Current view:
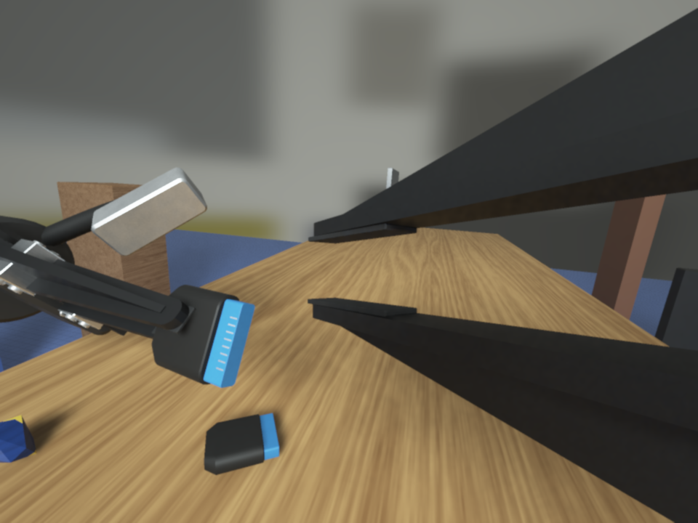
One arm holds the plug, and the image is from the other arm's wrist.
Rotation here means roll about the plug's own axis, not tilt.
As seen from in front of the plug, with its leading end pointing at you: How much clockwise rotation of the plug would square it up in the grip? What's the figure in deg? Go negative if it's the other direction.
+25
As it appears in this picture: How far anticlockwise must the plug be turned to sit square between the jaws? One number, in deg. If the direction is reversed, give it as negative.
-25
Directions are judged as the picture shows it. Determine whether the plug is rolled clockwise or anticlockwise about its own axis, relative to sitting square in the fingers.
Anticlockwise
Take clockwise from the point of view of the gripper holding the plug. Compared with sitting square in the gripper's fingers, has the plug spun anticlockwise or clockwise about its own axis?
Clockwise
